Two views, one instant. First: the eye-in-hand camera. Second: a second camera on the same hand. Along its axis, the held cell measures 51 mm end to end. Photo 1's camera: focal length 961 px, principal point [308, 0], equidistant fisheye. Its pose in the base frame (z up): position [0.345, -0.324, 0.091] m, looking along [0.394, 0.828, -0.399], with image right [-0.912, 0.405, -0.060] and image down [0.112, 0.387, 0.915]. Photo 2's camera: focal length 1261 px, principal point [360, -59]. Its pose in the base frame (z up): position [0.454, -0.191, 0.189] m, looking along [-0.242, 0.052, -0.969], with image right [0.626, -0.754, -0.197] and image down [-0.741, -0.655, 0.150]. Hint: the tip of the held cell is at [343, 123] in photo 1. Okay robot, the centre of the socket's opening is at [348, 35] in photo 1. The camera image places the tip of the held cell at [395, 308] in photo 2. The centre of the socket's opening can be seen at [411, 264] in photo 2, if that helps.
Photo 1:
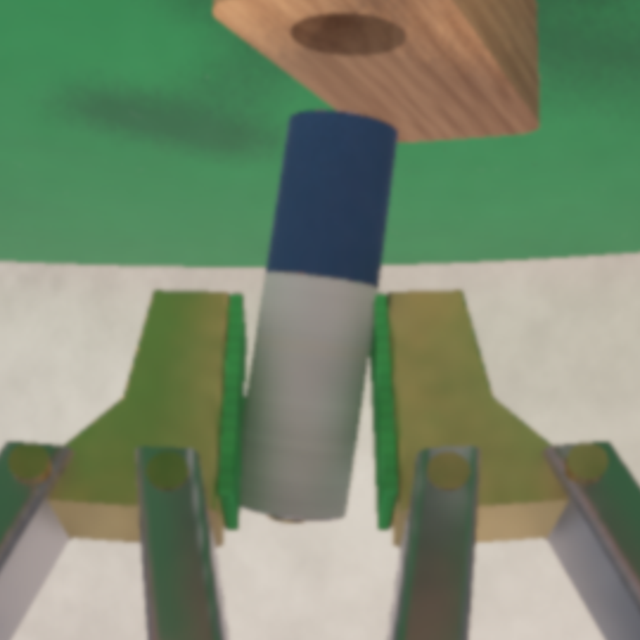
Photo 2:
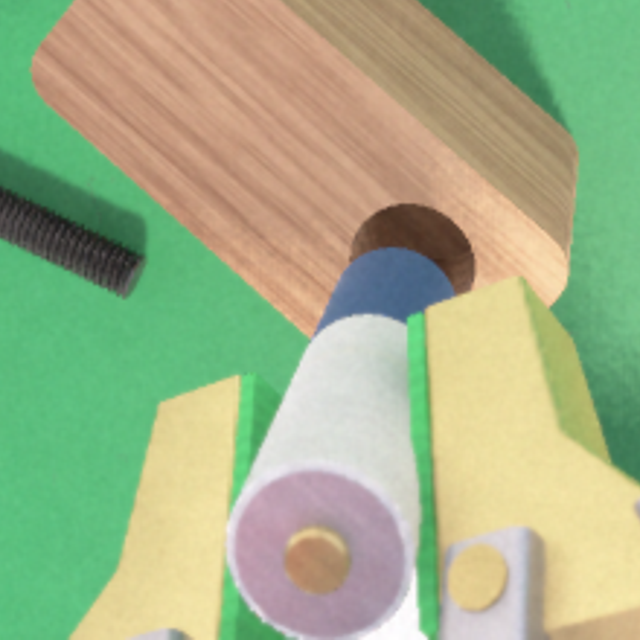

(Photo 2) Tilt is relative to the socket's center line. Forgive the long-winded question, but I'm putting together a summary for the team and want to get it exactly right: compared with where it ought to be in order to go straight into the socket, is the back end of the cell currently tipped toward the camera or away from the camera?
Toward
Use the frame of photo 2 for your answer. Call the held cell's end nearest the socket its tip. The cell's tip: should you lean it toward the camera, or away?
toward
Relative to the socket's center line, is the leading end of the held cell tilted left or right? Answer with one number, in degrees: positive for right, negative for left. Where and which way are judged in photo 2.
-2
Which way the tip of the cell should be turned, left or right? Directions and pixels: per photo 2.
It should be turned to the right.
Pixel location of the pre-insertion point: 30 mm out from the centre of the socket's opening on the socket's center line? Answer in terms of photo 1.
[336, 258]
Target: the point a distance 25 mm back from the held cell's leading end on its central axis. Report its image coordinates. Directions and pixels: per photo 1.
[316, 315]
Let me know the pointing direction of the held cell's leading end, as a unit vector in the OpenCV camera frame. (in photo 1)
[0.14, -0.92, 0.36]
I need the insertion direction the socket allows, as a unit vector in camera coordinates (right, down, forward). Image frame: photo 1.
[0.06, -0.92, 0.40]
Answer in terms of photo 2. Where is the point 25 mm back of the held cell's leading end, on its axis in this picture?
[364, 405]
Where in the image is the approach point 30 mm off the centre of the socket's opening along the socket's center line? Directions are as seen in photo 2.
[364, 384]
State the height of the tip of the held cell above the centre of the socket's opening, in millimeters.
12.3
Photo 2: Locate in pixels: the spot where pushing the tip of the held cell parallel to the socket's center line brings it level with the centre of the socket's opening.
[412, 264]
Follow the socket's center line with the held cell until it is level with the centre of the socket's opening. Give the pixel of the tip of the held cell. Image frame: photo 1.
[348, 35]
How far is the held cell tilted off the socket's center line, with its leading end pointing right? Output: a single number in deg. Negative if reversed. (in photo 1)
5
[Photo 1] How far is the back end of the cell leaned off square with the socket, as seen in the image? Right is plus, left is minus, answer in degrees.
-5°
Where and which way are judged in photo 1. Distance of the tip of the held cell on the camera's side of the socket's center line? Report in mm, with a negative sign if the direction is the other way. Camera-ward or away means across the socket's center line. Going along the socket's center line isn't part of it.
0.1
